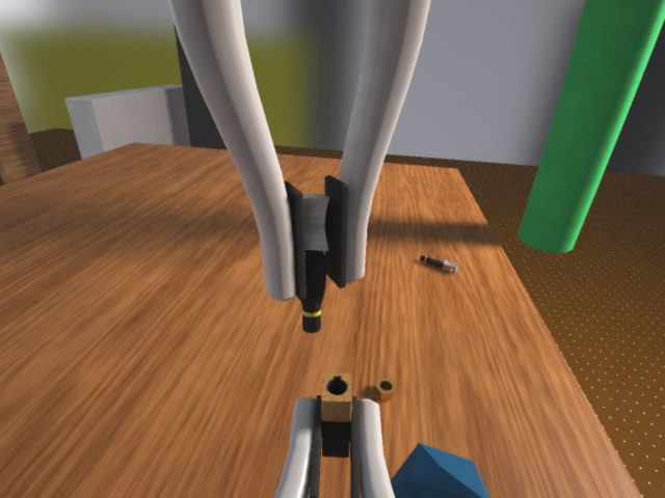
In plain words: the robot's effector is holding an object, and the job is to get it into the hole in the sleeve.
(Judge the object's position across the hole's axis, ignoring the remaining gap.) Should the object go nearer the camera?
Yes
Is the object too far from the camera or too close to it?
Too far from the camera, by 5.7 mm.
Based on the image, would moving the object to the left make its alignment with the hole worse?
Yes
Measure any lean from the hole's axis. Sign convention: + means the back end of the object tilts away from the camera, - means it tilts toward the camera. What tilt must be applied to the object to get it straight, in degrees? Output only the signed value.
-11
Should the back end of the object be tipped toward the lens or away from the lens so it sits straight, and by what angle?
Toward the lens, 11°
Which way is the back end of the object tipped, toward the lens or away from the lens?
Away from the lens
